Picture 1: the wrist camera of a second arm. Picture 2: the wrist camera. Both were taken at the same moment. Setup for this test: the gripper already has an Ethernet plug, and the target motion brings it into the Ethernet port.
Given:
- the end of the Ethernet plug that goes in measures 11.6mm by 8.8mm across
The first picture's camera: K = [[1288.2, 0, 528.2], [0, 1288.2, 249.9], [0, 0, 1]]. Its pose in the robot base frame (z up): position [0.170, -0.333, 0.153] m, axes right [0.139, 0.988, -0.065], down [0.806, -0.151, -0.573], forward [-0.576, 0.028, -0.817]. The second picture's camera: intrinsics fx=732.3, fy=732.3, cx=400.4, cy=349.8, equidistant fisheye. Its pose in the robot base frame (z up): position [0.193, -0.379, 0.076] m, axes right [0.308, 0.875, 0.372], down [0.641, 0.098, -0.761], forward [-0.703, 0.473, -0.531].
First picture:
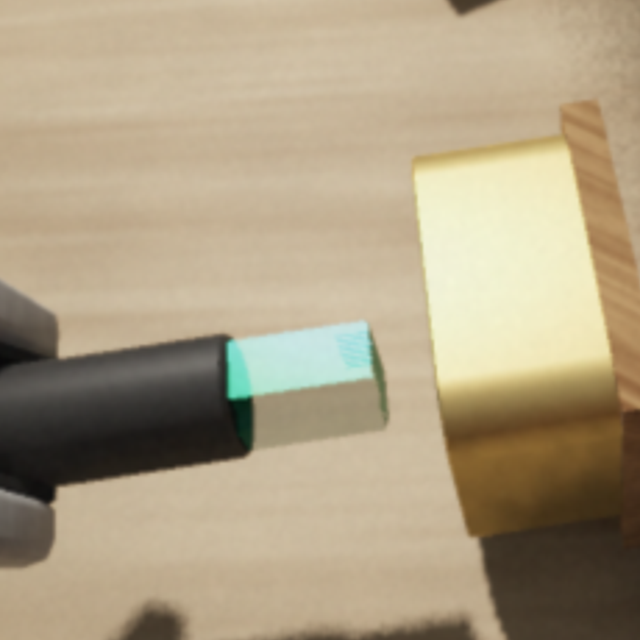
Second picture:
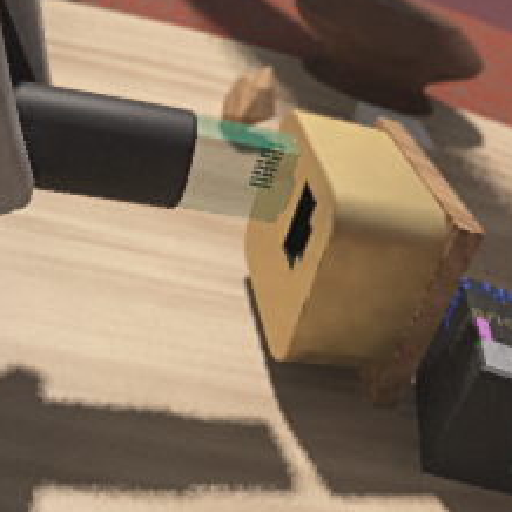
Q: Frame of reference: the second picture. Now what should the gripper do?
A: Turn the Ethernet plug 2 deg counterclockwise, as seen from its rear end. Shift the Ethernet plug 0.66 cm down in the image and 0.68 cm away from the camera. Then push it straight in.
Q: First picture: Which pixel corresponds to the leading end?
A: [379, 373]
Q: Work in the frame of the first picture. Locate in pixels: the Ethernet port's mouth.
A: [441, 380]
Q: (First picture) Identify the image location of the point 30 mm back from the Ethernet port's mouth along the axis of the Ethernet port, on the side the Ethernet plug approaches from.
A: [180, 420]
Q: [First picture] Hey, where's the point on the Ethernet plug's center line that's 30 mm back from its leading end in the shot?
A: [100, 416]
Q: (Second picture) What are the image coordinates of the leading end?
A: [284, 179]
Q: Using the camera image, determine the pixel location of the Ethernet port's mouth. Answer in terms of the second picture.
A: [298, 225]
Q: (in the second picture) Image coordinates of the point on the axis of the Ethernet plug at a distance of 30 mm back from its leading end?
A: [80, 143]
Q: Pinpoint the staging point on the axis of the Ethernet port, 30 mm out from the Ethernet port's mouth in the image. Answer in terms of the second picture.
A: [110, 195]
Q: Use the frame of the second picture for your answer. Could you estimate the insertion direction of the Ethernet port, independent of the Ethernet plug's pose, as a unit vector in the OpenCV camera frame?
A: [0.88, 0.10, 0.47]
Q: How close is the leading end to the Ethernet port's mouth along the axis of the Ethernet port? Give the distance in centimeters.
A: 0.59 cm
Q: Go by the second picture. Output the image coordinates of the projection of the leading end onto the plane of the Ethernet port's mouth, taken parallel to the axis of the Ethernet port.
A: [321, 186]
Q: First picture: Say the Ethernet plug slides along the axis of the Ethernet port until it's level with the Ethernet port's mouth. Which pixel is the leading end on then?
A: [434, 365]
